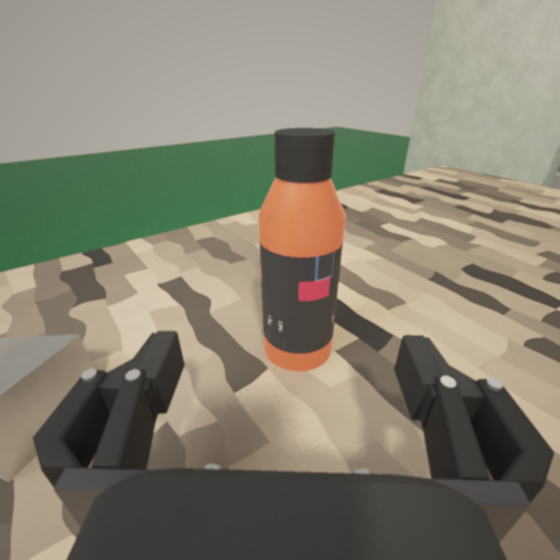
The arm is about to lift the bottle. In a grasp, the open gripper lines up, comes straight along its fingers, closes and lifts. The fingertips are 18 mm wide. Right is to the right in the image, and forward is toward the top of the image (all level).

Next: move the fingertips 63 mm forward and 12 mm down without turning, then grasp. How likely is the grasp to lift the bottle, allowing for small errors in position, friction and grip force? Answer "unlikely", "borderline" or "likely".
likely

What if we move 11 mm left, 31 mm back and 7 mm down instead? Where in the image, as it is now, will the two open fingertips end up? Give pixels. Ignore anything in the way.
(132, 426) and (390, 433)

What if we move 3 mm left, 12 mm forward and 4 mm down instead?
(183, 337) and (381, 340)

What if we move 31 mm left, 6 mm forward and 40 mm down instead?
(136, 398) and (316, 403)

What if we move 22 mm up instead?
(172, 307) and (408, 310)
